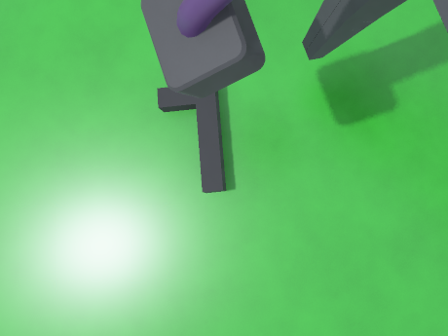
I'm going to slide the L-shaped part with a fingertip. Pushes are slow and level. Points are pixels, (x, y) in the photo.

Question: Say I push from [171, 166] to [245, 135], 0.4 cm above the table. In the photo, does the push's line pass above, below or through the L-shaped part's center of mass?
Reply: Below it

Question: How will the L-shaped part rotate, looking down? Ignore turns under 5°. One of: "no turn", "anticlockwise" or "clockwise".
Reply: anticlockwise
